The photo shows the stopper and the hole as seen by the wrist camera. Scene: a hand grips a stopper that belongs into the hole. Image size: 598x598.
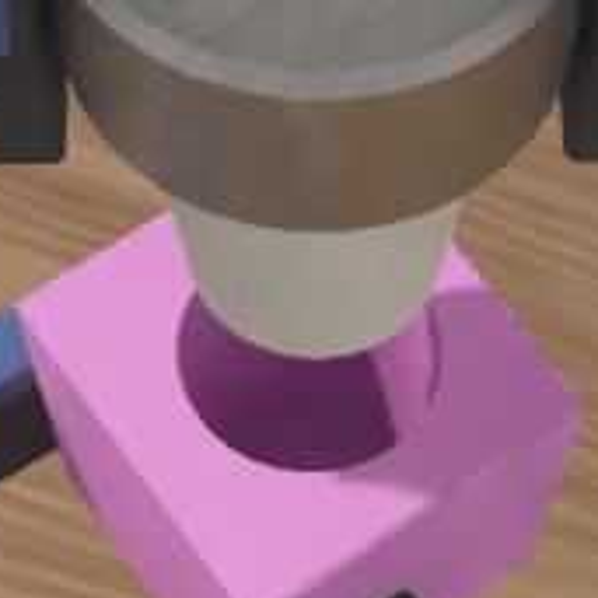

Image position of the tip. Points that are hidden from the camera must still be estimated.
(315,243)
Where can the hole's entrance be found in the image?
(309,349)
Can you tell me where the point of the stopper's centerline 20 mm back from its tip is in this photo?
(316,60)
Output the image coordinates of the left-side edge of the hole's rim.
(176,345)
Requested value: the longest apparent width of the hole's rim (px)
266 px
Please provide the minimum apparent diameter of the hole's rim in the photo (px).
240 px
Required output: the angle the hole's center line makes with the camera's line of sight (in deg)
30°
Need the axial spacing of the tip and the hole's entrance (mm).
21.5 mm
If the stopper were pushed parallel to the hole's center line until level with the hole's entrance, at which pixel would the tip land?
(311,377)
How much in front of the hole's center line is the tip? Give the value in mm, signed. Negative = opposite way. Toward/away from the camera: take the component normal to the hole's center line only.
2.9
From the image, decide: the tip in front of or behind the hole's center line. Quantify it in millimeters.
in front, 2.9 mm
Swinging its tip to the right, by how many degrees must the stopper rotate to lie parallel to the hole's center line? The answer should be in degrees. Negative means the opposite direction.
-1
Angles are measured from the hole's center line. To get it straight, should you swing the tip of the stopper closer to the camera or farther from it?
farther
